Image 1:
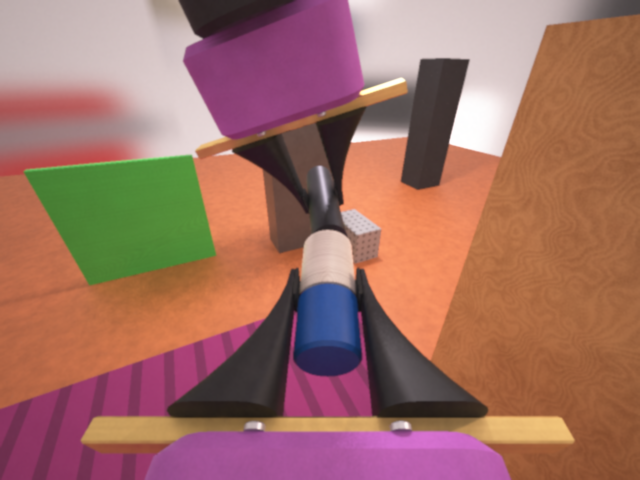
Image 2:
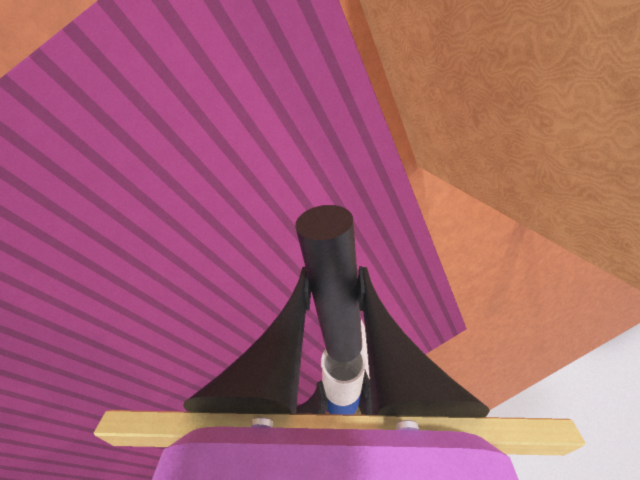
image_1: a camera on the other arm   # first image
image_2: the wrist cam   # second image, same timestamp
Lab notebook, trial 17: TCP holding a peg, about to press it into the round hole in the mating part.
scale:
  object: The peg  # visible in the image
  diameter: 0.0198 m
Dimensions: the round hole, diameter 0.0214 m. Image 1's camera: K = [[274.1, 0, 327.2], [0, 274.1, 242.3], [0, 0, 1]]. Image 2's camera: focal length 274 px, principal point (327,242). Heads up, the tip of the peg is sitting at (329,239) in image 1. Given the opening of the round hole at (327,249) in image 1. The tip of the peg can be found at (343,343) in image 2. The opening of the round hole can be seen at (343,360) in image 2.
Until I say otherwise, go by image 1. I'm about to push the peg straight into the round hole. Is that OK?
No. Swing the peg's tail end 6° right and 3° closer to the camera, pivoting on its tip. Shift the peg 1.1 mm left and 3.3 mm closer to the camera. Then push it straight in.
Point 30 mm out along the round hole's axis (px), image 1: (327,215)
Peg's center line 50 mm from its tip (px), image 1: (322,196)
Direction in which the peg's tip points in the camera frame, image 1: [0.10, 0.60, -0.79]
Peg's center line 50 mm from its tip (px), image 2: (333,281)
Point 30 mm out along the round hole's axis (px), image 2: (344,331)
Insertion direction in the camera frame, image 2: [0.01, 0.75, 0.67]
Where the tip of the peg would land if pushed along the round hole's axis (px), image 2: (343,354)
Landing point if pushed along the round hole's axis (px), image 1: (329,254)
